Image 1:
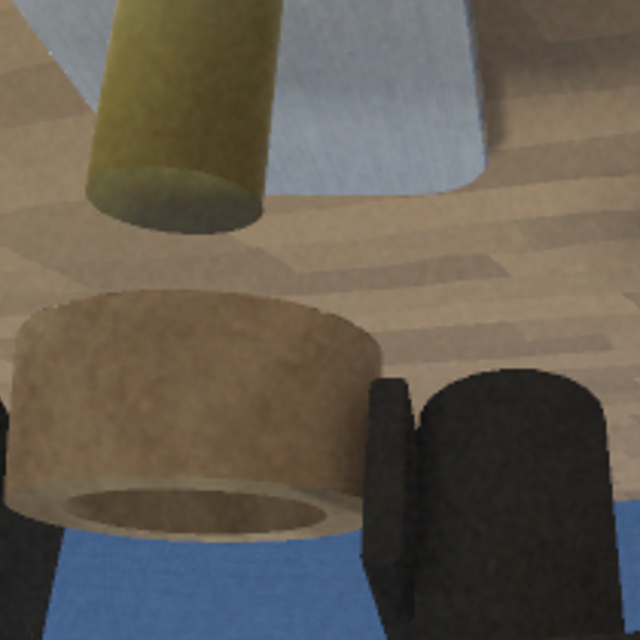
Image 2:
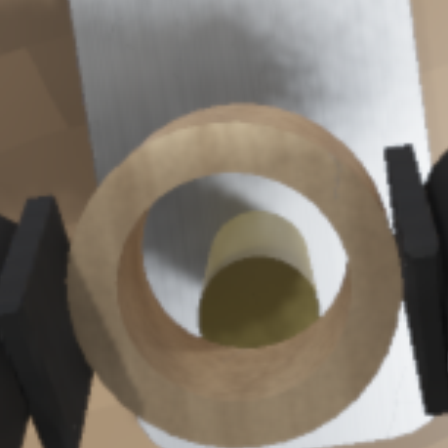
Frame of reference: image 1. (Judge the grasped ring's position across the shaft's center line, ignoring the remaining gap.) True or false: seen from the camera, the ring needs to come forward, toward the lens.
True
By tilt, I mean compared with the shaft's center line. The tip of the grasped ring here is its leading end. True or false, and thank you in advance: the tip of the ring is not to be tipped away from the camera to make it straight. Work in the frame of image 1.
True
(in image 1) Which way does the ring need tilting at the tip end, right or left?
Right
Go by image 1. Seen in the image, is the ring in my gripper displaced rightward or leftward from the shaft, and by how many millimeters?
Rightward, 2.8 mm
